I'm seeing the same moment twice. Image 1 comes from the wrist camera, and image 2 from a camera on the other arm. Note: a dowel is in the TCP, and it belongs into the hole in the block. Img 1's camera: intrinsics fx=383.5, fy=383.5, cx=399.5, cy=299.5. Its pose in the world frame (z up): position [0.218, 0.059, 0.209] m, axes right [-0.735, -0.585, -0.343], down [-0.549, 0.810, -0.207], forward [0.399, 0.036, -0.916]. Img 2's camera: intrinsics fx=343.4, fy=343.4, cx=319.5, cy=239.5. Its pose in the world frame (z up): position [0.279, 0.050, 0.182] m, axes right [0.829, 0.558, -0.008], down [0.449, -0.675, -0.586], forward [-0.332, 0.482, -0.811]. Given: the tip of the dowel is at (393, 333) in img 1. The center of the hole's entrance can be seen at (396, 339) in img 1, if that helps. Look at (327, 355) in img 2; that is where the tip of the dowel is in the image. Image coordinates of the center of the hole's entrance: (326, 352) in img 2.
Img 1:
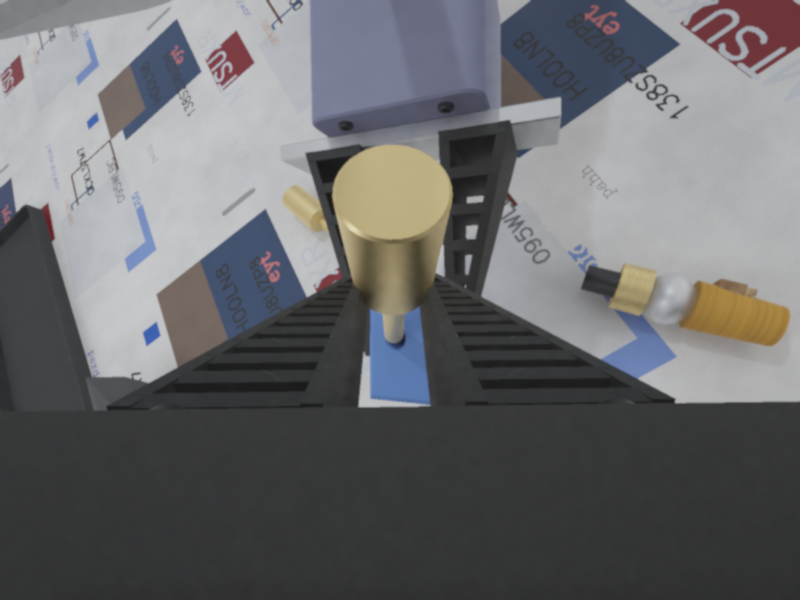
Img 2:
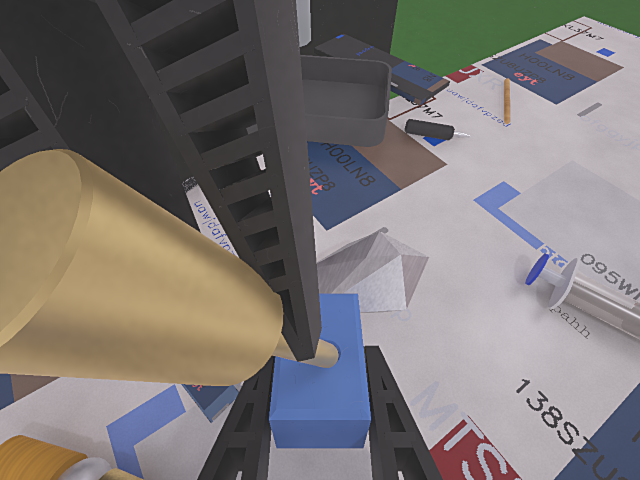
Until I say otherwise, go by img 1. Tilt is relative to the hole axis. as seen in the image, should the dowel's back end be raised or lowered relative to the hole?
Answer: it should be lowered.
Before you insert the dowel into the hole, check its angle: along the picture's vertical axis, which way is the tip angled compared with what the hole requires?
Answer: Down
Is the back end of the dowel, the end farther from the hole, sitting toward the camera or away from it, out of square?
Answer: Toward the camera
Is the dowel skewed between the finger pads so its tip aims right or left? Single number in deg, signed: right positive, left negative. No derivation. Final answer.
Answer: 0
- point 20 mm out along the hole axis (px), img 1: (370, 345)
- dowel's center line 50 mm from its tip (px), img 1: (393, 267)
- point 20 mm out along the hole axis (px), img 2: (327, 307)
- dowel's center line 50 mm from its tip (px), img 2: (208, 315)
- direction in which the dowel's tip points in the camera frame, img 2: [0.35, 0.40, 0.85]
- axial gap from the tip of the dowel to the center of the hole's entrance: 2 mm
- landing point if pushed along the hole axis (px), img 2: (326, 358)
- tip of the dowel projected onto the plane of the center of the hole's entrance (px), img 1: (395, 333)
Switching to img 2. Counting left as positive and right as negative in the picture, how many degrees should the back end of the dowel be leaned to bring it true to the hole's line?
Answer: -19°
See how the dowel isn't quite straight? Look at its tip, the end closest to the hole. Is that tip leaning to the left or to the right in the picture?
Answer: Right
